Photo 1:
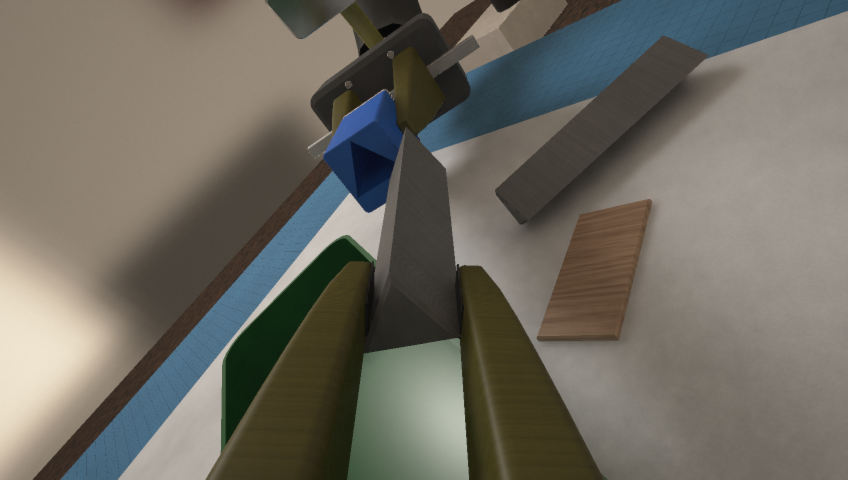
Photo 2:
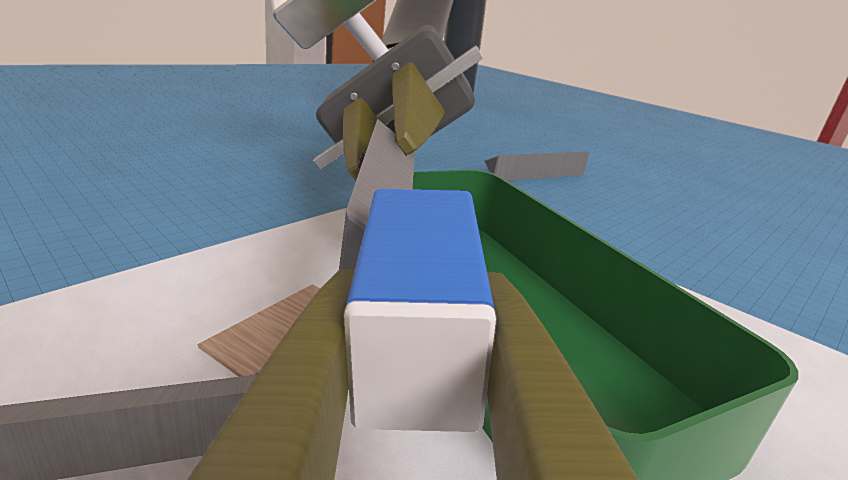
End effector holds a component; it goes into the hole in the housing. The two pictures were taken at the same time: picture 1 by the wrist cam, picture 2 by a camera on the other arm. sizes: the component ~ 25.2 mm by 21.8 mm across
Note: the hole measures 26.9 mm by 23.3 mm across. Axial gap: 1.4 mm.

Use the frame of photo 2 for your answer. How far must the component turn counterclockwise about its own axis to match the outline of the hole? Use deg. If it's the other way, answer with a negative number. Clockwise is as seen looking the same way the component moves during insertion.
21
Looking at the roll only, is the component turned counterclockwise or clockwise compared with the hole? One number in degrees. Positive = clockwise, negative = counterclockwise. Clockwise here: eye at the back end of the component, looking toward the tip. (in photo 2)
21
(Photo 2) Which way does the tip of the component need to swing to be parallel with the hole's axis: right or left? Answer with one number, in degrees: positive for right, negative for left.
0
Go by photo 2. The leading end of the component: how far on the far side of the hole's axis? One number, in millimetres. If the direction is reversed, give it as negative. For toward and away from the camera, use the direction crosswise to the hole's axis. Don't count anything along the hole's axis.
7.7
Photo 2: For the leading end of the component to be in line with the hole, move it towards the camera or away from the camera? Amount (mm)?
Towards, 7.7 mm
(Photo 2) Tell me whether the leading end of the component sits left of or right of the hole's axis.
Left
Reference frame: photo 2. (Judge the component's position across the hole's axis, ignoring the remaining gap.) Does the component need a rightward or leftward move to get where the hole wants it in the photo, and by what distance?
Rightward, 18.0 mm
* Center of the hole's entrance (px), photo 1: (371, 169)
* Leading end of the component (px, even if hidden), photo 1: (413, 158)
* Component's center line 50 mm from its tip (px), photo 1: (411, 208)
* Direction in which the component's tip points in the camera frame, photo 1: [0.01, -0.49, 0.87]
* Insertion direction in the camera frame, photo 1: [0.01, -0.49, 0.87]
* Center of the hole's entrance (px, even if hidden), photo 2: (421, 238)
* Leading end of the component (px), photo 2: (363, 250)
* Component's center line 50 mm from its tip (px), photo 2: (377, 190)
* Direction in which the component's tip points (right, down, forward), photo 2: [-0.01, 0.47, -0.88]
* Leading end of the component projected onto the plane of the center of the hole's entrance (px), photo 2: (362, 252)
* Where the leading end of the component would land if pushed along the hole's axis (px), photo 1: (413, 156)
